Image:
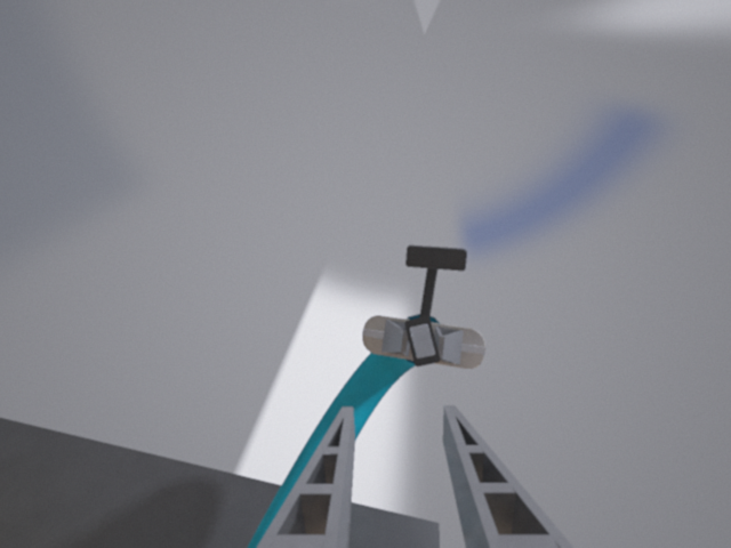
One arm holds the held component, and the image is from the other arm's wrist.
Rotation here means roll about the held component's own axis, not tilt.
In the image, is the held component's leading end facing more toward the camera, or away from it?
Toward

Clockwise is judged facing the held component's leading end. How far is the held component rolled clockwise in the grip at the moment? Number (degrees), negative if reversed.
-21

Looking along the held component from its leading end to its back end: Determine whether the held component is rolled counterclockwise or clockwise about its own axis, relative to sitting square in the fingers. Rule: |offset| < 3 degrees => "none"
Counterclockwise

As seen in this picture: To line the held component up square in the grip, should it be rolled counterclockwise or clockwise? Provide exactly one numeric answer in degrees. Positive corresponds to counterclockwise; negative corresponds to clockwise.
-21

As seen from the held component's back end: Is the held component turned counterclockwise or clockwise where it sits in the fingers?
Clockwise
